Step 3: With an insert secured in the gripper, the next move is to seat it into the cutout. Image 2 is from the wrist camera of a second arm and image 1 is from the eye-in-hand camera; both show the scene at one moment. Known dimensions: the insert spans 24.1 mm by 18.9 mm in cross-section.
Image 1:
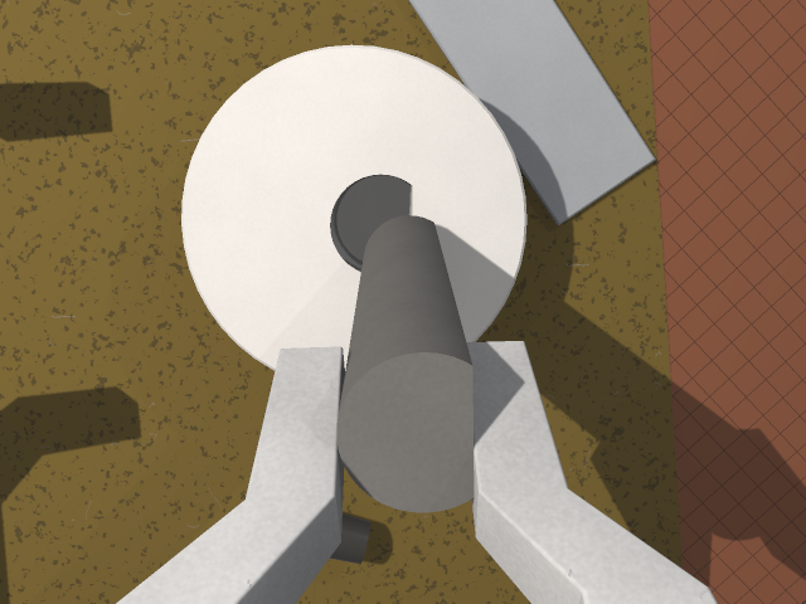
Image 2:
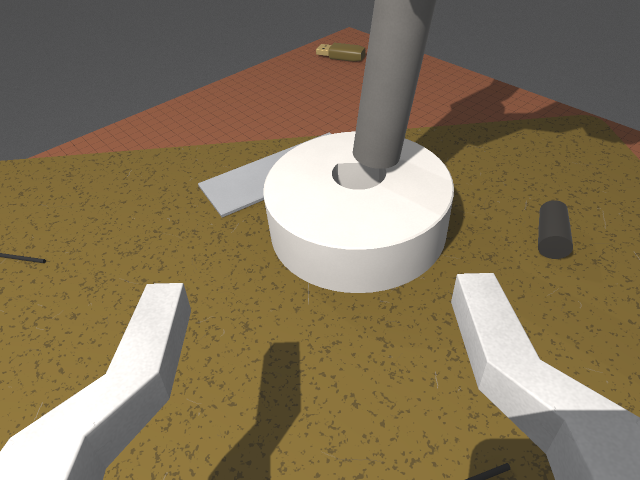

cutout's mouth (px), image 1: (381, 225)
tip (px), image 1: (409, 260)
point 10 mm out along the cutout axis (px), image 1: (380, 227)
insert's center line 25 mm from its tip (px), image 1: (411, 284)
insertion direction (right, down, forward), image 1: [-0.02, -0.12, 0.99]
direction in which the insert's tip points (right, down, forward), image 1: [-0.01, -0.25, 0.97]
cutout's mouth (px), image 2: (358, 172)
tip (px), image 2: (376, 154)
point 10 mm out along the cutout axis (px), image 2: (358, 156)
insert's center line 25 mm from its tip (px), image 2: (384, 110)
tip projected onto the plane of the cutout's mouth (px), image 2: (375, 163)
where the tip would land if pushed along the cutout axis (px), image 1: (408, 258)

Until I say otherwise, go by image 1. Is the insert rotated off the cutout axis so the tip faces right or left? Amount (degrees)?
0 deg

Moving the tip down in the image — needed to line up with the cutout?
no

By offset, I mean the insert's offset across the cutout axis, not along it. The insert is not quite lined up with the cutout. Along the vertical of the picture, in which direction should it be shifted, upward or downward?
Upward

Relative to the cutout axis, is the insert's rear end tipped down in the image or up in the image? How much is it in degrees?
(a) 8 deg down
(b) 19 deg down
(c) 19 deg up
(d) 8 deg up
a

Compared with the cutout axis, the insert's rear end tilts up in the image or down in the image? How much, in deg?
8 deg down

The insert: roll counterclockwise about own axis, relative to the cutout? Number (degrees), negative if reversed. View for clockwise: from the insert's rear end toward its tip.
1
